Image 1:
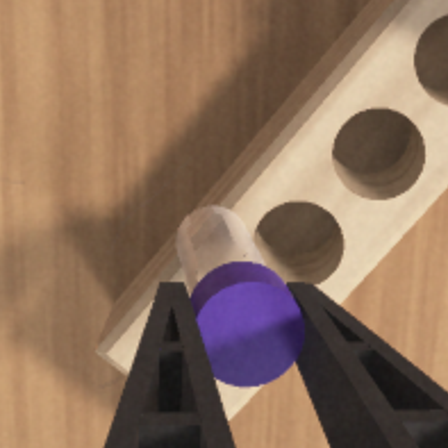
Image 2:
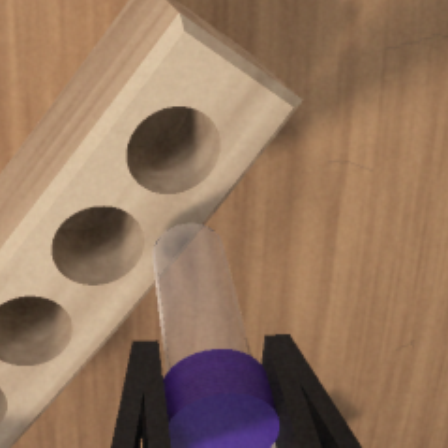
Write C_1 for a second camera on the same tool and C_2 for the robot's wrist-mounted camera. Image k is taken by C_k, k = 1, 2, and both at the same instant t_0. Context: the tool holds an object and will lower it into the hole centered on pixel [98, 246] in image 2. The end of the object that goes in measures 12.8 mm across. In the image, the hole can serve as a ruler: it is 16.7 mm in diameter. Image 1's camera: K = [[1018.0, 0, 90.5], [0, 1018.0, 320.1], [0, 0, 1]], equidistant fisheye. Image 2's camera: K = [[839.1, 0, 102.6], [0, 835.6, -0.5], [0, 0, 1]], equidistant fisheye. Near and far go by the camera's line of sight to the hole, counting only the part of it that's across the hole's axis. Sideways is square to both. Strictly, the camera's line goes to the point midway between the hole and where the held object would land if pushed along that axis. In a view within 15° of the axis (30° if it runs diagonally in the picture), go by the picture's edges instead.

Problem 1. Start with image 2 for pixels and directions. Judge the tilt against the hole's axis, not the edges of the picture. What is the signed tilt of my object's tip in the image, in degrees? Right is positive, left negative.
9°
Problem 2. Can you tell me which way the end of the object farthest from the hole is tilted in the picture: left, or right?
Left
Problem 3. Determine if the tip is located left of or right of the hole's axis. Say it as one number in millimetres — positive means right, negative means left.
14.3
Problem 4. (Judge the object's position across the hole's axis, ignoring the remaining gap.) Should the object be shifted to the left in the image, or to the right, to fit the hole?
It should be shifted to the left.
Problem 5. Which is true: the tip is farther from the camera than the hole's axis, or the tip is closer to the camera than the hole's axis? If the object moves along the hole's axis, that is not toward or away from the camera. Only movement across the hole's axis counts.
Farther
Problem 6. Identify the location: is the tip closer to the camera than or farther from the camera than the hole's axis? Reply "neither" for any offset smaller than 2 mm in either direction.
Farther
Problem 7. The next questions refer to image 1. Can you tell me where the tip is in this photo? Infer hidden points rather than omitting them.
(211, 239)
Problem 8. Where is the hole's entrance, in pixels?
(298, 245)
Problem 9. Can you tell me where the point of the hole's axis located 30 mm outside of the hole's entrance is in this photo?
(303, 305)
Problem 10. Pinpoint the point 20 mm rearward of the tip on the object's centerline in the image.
(225, 274)
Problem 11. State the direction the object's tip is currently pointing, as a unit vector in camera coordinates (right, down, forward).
[0.00, -0.36, 0.93]
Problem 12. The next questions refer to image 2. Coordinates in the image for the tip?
(187, 250)
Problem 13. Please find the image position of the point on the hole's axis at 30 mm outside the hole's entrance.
(133, 349)
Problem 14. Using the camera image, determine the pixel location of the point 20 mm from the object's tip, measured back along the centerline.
(200, 318)
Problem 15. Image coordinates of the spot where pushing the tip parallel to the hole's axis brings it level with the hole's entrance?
(183, 242)
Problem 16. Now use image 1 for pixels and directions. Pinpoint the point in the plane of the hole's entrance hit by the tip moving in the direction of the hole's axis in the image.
(212, 234)
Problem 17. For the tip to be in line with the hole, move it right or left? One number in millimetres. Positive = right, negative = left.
15.6
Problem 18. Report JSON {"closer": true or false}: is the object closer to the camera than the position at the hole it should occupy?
{"closer": true}
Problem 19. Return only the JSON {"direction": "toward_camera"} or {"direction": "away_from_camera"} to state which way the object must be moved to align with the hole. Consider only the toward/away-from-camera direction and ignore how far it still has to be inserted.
{"direction": "away_from_camera"}
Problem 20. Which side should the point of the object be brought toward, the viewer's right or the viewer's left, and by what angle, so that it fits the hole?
The viewer's right, 9°
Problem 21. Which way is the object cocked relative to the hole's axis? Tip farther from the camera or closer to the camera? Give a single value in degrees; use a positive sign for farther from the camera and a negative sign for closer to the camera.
1
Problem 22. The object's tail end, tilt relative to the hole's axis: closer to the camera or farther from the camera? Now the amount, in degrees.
1 degree closer
